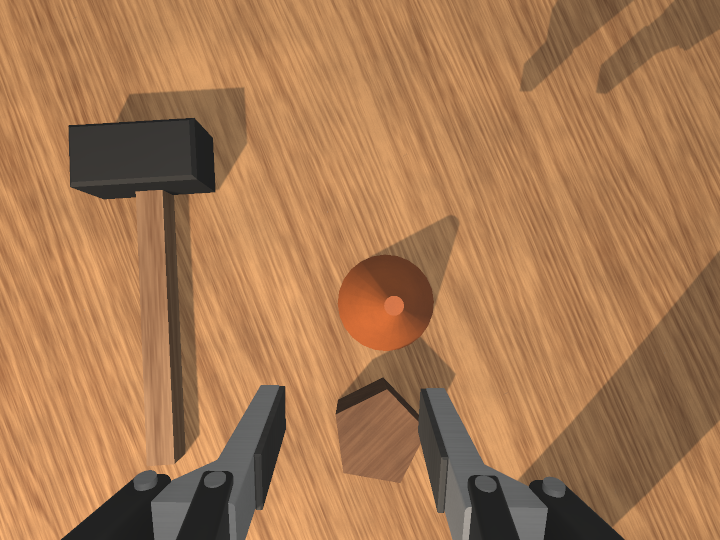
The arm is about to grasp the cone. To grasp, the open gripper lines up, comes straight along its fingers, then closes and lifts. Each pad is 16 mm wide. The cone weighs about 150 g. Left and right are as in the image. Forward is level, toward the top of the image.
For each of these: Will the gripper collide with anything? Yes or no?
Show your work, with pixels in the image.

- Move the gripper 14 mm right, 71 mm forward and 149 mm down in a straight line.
Path of the gripper's tip: (352, 408) to (374, 245)
Height above the table: 220 mm to 72 mm
Nothing is in the way.
Answer: No
